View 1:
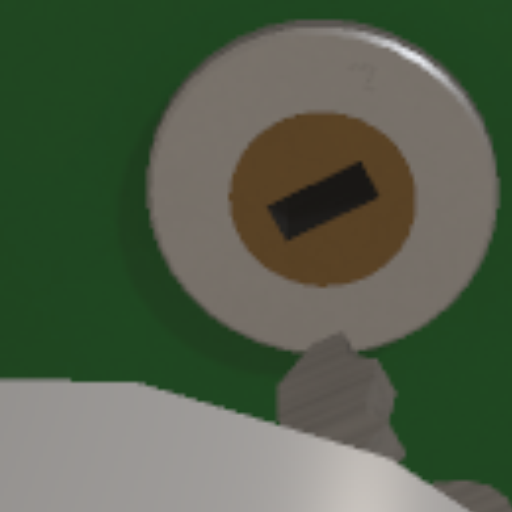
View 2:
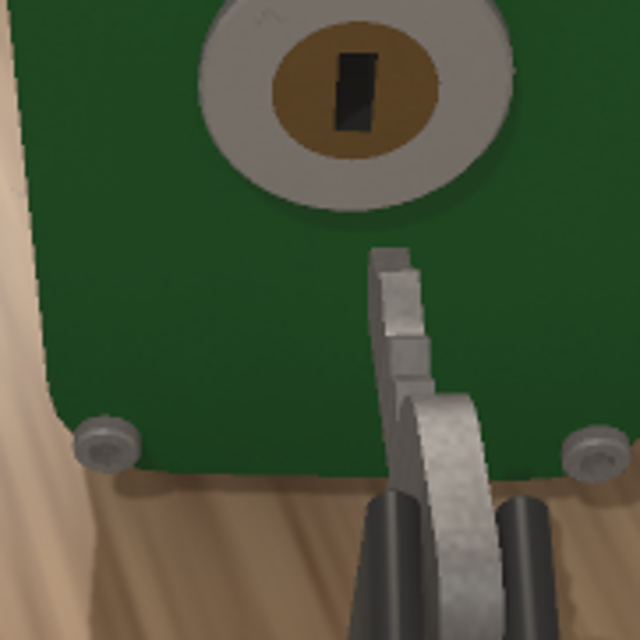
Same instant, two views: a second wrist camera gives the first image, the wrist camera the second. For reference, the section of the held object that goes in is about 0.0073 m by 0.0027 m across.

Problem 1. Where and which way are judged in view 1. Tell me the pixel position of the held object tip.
(336, 353)
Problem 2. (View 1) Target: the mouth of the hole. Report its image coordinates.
(323, 201)
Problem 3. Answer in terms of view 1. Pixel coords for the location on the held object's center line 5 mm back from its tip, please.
(339, 397)
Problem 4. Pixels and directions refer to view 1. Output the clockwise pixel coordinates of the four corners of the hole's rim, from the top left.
(265, 206), (360, 160), (380, 196), (286, 241)
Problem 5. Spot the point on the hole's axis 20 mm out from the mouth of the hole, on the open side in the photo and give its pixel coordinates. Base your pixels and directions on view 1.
(320, 337)
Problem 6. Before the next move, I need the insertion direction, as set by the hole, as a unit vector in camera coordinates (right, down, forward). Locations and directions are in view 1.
[-0.03, -0.62, 0.78]
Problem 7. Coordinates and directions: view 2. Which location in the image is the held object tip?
(387, 258)
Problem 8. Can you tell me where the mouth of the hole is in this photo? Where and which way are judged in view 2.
(355, 93)
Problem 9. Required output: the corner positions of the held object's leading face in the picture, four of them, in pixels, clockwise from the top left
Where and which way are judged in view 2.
(370, 248), (407, 247), (404, 269), (367, 270)
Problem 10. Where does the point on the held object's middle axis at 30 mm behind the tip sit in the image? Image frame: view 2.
(435, 582)
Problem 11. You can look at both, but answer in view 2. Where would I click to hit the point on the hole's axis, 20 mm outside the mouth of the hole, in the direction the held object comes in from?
(358, 272)
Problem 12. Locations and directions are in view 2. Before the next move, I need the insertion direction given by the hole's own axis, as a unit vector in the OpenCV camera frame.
[0.04, -0.84, 0.53]
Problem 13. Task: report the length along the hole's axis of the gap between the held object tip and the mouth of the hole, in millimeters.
19 mm
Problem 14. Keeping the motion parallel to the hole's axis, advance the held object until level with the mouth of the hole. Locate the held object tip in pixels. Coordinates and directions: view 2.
(383, 93)
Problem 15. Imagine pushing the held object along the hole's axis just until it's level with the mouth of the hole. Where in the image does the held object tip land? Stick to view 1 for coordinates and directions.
(337, 226)
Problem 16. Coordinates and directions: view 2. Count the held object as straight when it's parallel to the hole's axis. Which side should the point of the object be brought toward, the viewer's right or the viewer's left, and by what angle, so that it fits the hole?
The viewer's right, 5°
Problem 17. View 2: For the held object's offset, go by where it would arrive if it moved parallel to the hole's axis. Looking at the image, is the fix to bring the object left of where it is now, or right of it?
The fix is to bring it left.
